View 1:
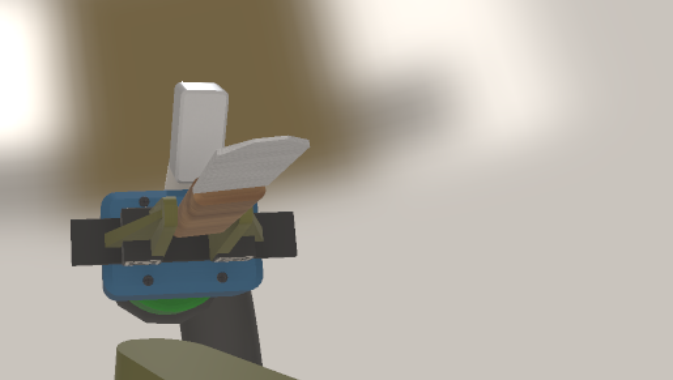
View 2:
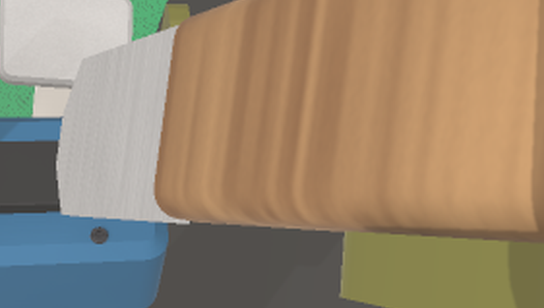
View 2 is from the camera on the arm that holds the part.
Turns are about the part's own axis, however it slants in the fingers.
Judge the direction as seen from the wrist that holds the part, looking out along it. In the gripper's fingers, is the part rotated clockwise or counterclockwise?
clockwise
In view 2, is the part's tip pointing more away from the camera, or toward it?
away
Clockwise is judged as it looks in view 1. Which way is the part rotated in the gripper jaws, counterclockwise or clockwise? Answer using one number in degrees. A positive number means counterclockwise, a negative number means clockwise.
4
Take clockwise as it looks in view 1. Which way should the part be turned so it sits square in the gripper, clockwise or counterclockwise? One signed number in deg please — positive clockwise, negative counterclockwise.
4
